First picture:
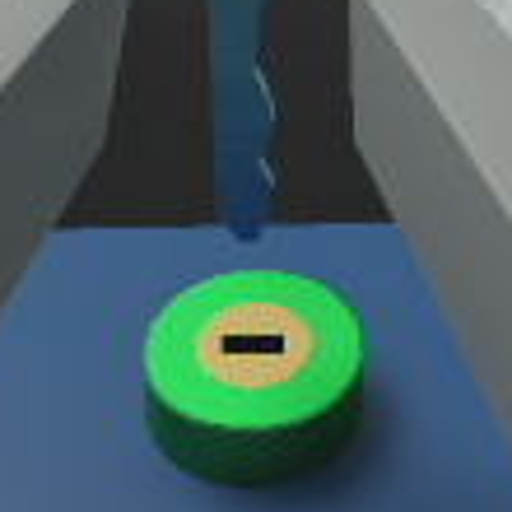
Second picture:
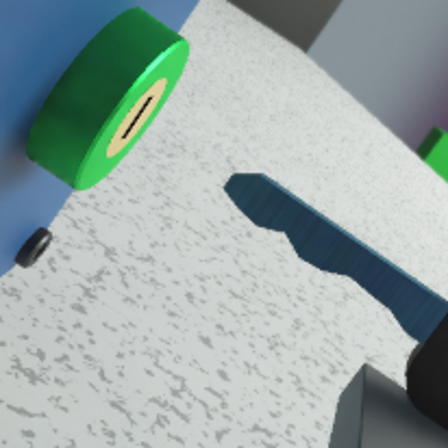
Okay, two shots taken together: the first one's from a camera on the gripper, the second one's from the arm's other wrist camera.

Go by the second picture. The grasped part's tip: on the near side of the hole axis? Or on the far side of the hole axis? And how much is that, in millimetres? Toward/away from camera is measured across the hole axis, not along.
0 mm
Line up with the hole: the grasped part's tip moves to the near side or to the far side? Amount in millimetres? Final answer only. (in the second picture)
0 mm
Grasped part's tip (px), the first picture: (249, 233)
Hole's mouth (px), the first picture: (252, 344)
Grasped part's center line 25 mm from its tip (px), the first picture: (241, 25)
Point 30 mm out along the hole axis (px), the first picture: (244, 102)
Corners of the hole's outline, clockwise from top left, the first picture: (221, 336), (284, 334), (284, 353), (220, 354)
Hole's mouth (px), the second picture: (136, 117)
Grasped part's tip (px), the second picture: (228, 180)
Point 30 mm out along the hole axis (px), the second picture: (329, 250)
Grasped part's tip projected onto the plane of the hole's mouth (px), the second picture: (136, 117)
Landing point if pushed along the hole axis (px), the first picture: (252, 344)
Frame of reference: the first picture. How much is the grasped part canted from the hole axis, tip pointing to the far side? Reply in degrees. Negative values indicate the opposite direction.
0
